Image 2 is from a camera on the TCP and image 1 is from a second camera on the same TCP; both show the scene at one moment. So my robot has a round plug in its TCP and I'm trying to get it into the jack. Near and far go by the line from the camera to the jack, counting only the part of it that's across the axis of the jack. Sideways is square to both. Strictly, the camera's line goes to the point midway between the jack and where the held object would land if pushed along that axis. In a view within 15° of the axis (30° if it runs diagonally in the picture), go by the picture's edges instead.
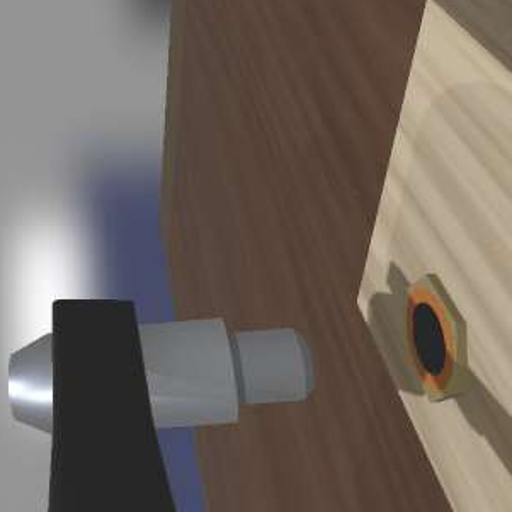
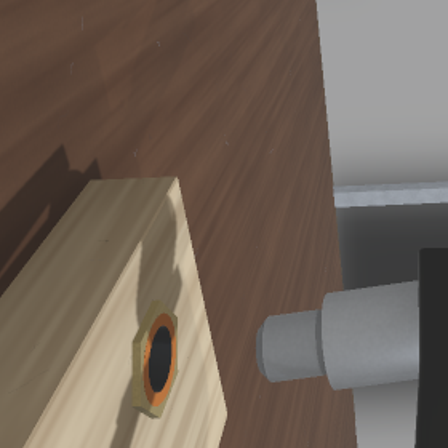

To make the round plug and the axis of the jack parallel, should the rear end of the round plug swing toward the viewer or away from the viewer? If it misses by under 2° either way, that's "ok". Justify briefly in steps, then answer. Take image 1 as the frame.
If it were straight, the round plug would be seen about 74° from end-on
It's seen about 80° from end-on
Its rear end leans 80 - 74 = 6° away from the viewer, so its leading end points toward the viewer
So: Toward
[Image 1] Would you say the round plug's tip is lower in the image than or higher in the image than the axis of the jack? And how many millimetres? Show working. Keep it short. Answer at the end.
Leading end at (307, 362), jack at (428, 338)
Gap along the axis ≈ 21.5 mm
Pushed straight in, it lands at (429, 359)
Its miss has a component of 21.5 px toward the bottom of the picture
Scale that way ≈ 5.99 px/mm
Offset = 21.5 / 5.99 = 3.6 mm
So: 3.6 mm lower
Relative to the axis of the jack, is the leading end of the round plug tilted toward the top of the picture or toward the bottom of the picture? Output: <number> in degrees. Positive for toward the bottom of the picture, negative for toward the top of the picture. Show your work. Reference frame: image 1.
Leading end at (307, 362)
50 mm back along its center line: (32, 385)
If it were straight, that would be at (29, 369)
The difference has a component of 16.1 px toward the bottom of the picture
At about 5.8 px/mm, that's 16.1 / 5.8 = 2.8 mm
Its rear end leans asin(2.8 / 50) = 3° that way, so its leading end points toward the top of the picture
So: -3
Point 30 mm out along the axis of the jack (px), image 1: (258, 342)
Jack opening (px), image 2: (160, 358)
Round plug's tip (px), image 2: (262, 350)
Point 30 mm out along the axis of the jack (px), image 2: (308, 352)
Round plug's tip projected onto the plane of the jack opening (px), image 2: (154, 354)
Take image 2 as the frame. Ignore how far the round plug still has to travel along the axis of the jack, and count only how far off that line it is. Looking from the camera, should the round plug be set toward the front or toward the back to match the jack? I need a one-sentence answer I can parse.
It should be set toward the back.
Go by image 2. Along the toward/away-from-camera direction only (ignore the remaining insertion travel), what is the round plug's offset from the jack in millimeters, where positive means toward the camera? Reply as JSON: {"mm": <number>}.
{"mm": 3.7}
